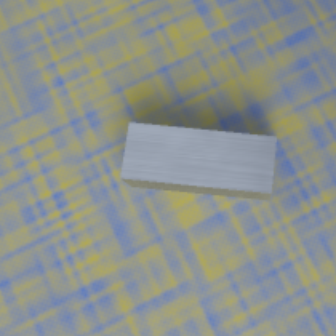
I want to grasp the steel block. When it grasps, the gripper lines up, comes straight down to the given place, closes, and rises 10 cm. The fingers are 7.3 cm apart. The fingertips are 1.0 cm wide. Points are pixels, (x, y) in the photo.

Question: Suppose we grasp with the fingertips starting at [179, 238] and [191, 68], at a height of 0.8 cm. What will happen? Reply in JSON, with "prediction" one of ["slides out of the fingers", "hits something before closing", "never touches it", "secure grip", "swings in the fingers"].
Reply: {"prediction": "secure grip"}
